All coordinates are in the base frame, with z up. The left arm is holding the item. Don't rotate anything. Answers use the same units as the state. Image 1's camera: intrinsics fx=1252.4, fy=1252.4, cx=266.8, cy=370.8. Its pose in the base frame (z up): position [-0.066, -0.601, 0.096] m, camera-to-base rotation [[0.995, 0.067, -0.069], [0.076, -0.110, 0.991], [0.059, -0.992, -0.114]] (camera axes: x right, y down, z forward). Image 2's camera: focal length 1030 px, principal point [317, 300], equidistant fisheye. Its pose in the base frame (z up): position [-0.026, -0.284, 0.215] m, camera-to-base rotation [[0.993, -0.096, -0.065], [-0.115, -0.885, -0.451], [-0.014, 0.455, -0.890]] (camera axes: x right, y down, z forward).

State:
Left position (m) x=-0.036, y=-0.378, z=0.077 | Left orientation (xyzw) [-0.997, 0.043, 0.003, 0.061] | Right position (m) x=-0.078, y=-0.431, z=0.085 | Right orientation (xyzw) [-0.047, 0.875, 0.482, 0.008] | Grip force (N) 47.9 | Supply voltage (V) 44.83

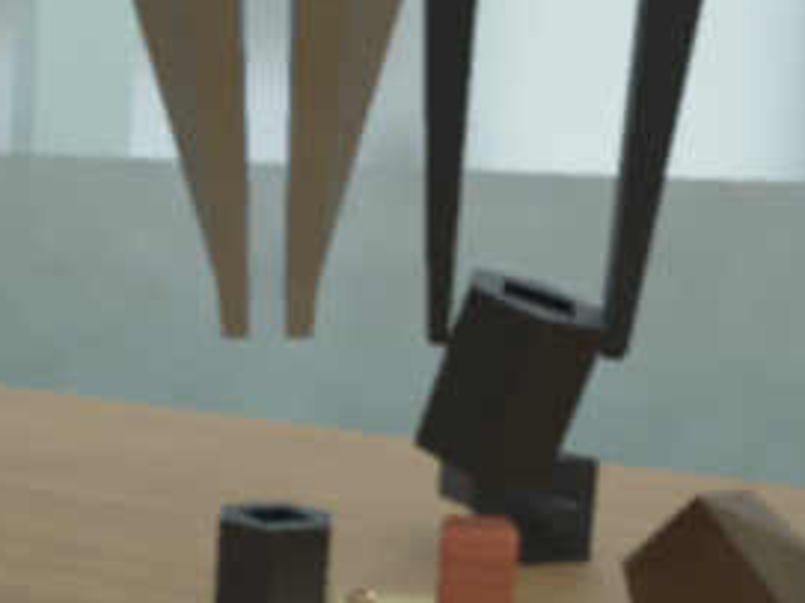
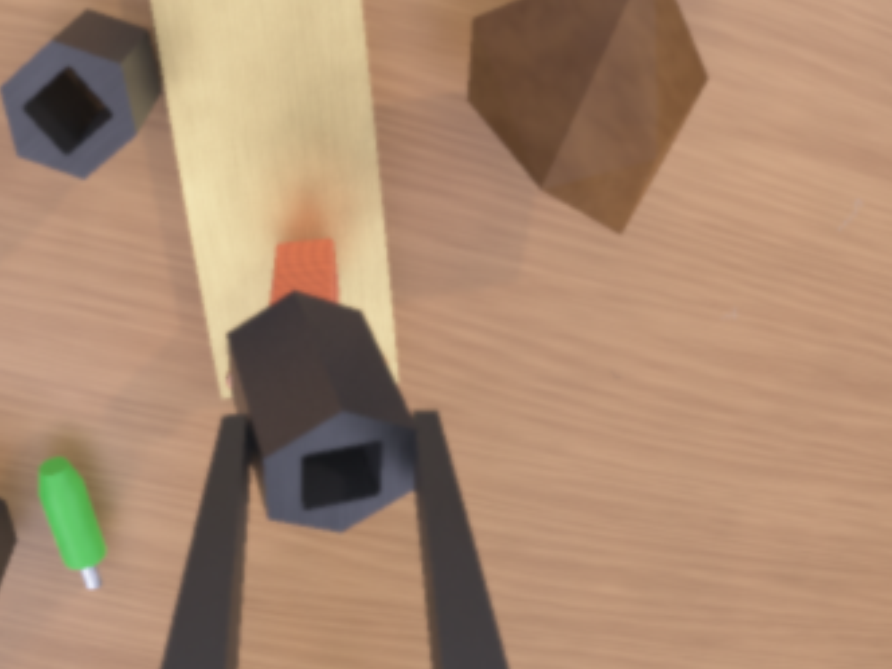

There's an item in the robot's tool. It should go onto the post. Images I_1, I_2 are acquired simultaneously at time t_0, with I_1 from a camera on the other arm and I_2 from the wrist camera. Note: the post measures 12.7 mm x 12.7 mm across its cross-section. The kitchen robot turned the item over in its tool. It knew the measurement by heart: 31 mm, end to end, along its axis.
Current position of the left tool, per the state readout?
x=-0.036, y=-0.378, z=0.077
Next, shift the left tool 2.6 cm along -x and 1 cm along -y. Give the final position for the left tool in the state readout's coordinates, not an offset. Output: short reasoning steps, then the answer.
Now at x=-0.036, y=-0.378, z=0.077
Move by x=-0.026, y=-0.010, z=0.000
x: -0.036 - 0.026 = -0.062
y: -0.378 - 0.010 = -0.388
z: 0.077 + 0.000 = 0.077
So: x=-0.062, y=-0.388, z=0.077
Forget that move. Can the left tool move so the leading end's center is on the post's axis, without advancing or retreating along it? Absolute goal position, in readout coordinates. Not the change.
x=-0.035, y=-0.383, z=0.077
